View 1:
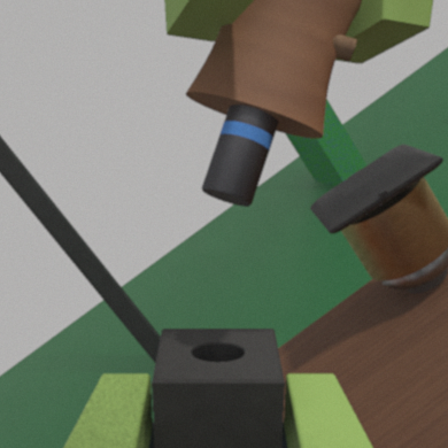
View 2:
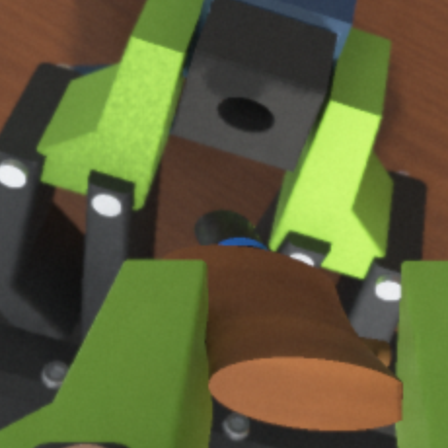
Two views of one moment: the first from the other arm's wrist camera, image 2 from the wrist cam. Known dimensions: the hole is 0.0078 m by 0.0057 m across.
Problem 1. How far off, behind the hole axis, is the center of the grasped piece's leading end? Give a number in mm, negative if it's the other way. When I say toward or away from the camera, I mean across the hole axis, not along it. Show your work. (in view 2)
View 2: tip at (223, 229), hole at (245, 115)
View 1: tip at (226, 197), hole at (218, 351)
Let g be the gap along the axis, d the offset away from view 2's camera, and s the offset to the right in view 2
s ≈ 1.2 mm
In view 2 it looks 13.6 mm out along the axis: 0.67 g + 0.74 d = 13.6
In view 1 it looks 21.0 mm out along the axis: 0.88 g - 0.48 d + 0.02 s = 21.0
Solving: g = 22.7 mm, d = -2.1 mm
Answer: -2.1

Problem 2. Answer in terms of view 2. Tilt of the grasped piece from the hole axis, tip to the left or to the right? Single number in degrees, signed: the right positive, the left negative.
-19

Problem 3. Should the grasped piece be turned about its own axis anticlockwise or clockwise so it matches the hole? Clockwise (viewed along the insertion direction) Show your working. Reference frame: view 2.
Across its tip, its midline runs from (194, 224) to (251, 234)
Matched to the hole, that would run from (193, 226) to (252, 232)
So it's rolled about 5° clockwise
Answer: anticlockwise

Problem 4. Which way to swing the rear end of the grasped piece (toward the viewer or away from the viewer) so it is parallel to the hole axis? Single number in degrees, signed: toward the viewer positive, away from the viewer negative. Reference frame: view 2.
-28

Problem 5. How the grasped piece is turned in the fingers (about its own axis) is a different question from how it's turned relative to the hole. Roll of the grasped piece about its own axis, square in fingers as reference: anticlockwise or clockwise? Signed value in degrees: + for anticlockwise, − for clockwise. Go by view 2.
-19
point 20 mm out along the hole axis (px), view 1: (218, 221)
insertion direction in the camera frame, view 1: [0.00, 0.93, 0.37]
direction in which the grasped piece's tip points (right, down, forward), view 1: [-0.31, 0.94, -0.12]
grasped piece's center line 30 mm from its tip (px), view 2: (300, 365)
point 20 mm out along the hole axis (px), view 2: (215, 222)
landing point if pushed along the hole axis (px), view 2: (257, 106)
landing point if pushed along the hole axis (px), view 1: (225, 344)
